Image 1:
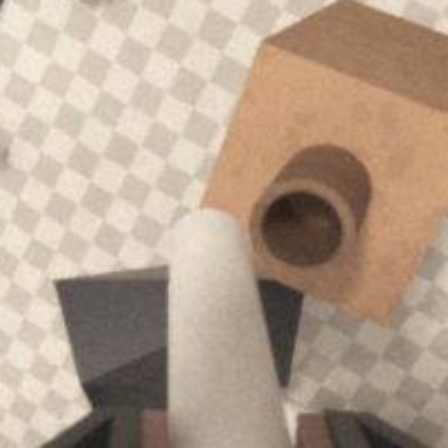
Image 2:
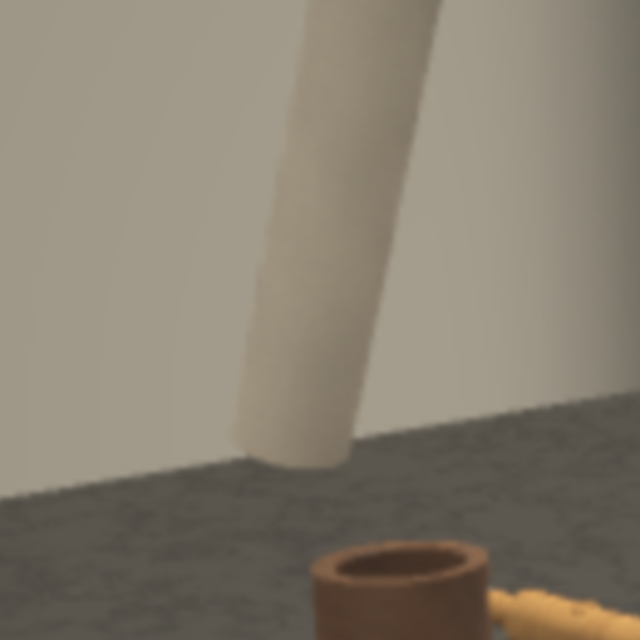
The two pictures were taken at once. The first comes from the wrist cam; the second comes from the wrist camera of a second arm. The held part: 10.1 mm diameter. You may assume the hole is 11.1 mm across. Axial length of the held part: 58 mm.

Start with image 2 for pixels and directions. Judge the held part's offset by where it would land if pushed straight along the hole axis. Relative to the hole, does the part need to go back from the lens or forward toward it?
Forward toward the lens, 6.2 mm.

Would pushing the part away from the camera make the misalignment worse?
Yes

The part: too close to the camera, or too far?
Too far

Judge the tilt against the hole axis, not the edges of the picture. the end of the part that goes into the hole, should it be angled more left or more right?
right

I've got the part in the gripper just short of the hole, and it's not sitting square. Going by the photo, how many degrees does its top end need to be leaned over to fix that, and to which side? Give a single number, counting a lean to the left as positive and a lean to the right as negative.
13°

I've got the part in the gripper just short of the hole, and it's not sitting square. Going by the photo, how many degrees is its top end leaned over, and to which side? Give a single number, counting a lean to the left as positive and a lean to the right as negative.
-13°

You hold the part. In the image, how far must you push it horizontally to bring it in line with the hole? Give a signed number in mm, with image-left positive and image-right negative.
-8.5 mm

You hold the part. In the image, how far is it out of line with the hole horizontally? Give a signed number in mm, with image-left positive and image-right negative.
+8.5 mm

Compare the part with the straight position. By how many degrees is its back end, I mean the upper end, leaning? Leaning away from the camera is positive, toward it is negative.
-12°

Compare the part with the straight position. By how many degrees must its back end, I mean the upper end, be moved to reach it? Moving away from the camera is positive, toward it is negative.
+12°
